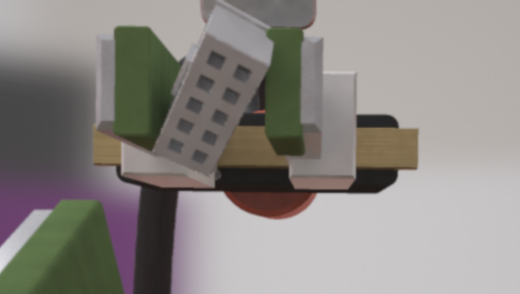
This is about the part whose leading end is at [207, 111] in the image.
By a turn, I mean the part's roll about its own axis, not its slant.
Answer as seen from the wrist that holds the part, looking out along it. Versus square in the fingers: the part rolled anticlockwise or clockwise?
Anticlockwise
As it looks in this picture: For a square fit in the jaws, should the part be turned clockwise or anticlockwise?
Anticlockwise
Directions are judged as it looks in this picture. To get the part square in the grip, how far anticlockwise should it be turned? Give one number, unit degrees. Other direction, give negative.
+29
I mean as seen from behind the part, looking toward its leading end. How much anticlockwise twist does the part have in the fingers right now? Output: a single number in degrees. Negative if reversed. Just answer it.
+29
